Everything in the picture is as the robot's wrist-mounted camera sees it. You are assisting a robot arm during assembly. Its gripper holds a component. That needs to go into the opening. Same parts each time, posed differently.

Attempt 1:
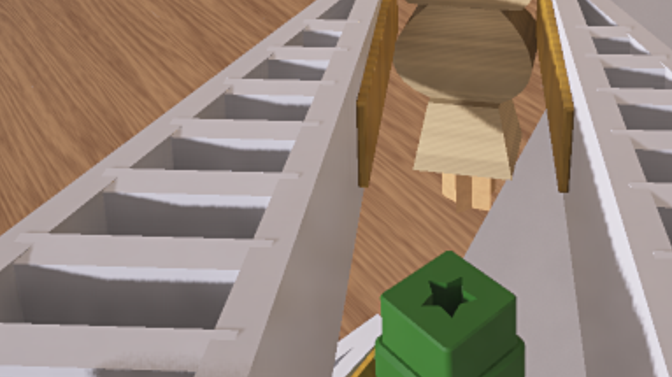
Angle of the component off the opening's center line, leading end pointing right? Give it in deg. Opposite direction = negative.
0.0
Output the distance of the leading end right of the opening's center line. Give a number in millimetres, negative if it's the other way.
4.0
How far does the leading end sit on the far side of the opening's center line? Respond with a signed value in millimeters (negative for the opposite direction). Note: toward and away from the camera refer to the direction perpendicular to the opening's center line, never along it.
-4.0
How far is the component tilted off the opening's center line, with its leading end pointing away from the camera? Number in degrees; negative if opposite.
0.0
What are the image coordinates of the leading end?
x=470, y=198
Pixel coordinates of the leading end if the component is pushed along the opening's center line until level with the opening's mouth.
x=471, y=312
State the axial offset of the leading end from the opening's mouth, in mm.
22.7 mm

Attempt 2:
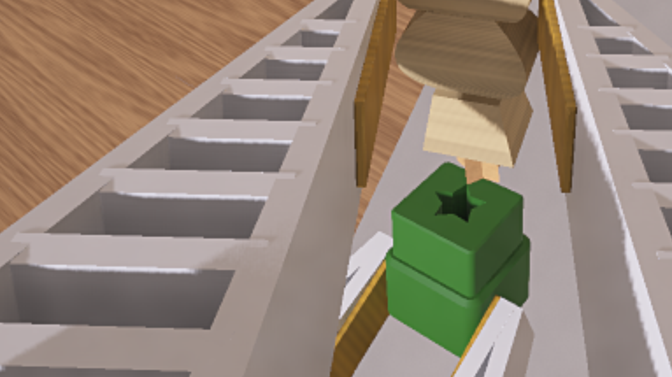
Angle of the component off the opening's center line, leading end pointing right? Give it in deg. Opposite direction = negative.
4.5
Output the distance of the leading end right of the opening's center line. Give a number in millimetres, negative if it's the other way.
4.4
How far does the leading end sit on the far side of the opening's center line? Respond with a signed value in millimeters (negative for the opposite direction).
-2.8
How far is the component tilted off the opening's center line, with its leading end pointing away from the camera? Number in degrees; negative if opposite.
9.1
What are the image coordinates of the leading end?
x=483, y=167
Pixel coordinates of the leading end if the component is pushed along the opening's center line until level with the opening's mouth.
x=482, y=213
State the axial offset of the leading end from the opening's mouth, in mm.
10.2 mm
